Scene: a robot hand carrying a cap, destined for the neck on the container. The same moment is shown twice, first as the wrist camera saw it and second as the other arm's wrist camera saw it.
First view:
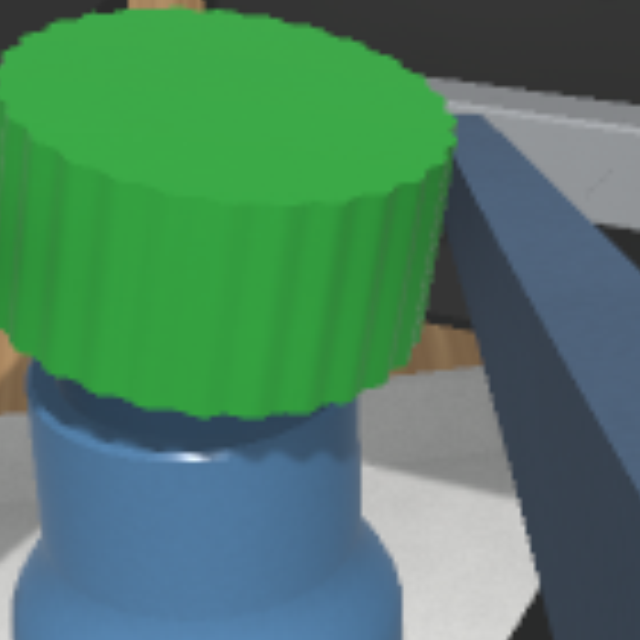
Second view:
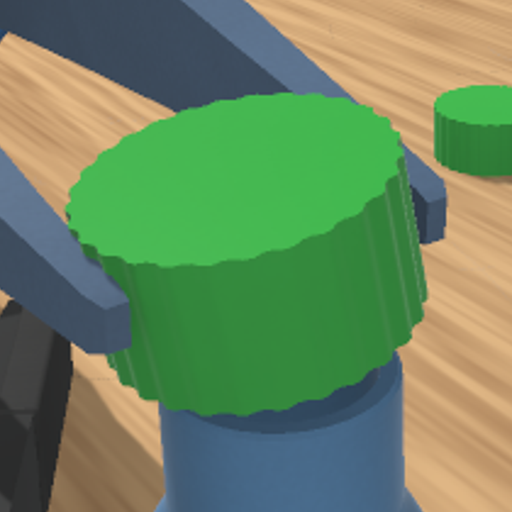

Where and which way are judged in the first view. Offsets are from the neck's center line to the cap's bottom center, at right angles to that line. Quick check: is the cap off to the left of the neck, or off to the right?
It's off to the right.
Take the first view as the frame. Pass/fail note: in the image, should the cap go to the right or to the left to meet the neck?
To the left
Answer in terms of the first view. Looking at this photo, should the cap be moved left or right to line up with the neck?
It should be moved left.
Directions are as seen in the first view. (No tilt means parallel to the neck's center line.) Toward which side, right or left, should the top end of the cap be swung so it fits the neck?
left
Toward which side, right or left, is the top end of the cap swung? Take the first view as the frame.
right
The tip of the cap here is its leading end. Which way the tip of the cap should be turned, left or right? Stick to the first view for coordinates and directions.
It should be turned to the right.
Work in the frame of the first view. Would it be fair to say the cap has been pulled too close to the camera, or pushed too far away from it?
pulled
